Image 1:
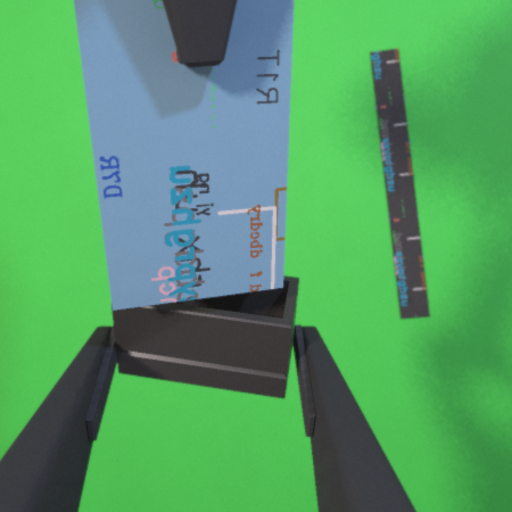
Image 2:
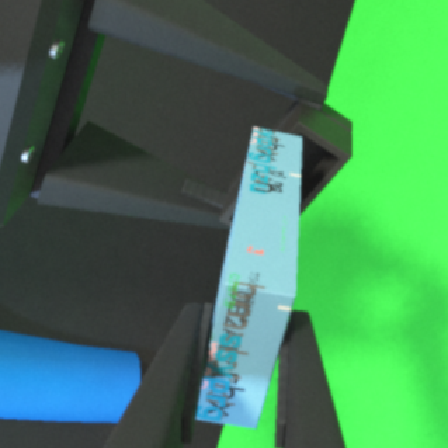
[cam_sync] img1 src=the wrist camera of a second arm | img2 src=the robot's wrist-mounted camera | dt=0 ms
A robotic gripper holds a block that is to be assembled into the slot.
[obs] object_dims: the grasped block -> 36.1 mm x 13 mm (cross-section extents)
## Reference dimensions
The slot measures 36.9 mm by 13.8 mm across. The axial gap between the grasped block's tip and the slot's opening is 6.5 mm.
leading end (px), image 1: (197, 281)
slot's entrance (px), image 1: (209, 288)
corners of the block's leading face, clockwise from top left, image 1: (113, 275), (268, 257), (283, 288), (112, 311)
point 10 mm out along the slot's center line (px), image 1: (210, 253)
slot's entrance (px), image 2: (282, 190)
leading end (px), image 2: (264, 188)
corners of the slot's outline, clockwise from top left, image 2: (300, 132), (340, 159), (267, 242), (228, 219)
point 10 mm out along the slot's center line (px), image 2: (279, 210)
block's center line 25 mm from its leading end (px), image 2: (257, 243)
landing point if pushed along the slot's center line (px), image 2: (267, 175)
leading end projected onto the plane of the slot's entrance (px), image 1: (197, 304)
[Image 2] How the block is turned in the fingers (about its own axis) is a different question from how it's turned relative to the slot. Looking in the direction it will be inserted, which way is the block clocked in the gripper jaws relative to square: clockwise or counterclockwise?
Clockwise
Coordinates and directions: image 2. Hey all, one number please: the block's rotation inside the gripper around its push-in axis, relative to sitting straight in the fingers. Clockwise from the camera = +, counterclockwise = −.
8°
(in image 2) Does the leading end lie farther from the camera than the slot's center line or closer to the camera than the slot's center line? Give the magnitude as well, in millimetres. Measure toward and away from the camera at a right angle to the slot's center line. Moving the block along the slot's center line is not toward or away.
3.7 mm closer
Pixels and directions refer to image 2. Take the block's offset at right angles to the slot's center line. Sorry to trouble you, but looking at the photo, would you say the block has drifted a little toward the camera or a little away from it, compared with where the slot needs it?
toward
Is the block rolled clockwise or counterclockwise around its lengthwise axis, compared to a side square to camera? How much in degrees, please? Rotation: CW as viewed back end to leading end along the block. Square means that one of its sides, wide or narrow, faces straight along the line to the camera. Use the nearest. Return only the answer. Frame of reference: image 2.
5 degrees clockwise
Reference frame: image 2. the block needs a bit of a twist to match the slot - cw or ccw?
cw
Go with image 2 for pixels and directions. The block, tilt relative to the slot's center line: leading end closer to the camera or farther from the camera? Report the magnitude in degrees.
1 degree farther
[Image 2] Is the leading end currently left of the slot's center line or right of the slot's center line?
left
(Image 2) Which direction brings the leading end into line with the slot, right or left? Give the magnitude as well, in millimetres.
5.2 mm right
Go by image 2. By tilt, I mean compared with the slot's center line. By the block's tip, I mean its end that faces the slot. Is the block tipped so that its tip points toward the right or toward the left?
Its tip points toward the left.
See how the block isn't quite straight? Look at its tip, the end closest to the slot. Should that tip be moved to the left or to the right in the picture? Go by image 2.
Right
